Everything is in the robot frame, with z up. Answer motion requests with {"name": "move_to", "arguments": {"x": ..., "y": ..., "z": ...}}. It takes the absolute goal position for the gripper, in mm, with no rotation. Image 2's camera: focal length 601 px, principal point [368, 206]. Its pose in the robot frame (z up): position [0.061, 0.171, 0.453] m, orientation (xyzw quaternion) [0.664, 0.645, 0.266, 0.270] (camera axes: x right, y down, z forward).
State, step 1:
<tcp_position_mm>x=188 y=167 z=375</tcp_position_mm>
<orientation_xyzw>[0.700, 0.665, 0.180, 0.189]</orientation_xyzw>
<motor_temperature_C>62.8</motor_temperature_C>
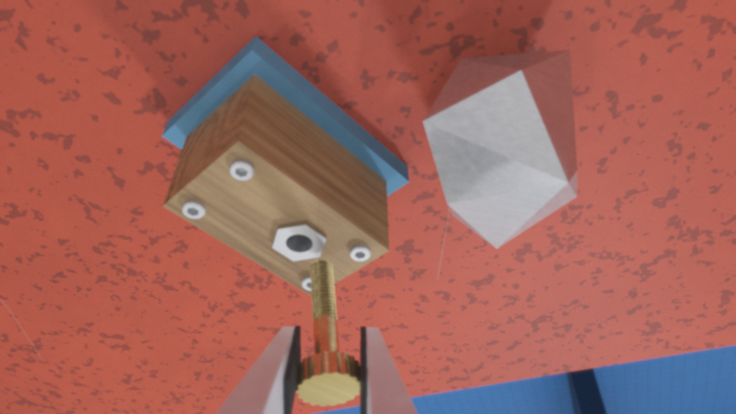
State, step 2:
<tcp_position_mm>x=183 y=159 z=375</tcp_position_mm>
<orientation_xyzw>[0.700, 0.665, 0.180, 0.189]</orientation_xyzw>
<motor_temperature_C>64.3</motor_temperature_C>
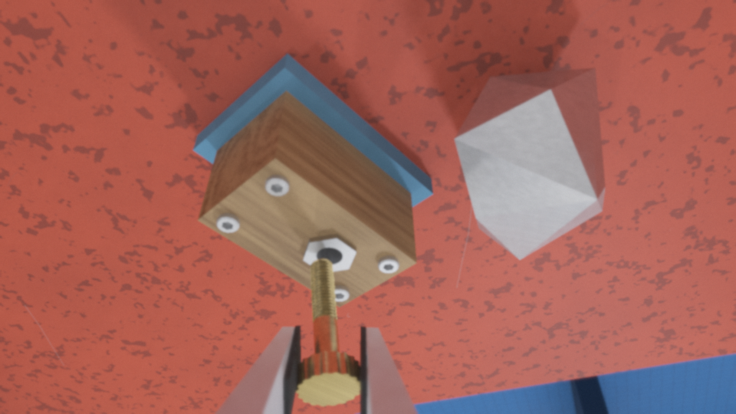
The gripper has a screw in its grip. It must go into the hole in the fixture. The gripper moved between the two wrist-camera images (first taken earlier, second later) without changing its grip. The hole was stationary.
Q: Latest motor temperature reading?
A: 64.3 C

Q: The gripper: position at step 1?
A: x=188 y=167 z=375

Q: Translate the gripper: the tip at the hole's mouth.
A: {"name": "move_to", "arguments": {"x": 183, "y": 161, "z": 372}}

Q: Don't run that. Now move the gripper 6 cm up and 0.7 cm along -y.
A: {"name": "move_to", "arguments": {"x": 183, "y": 152, "z": 435}}
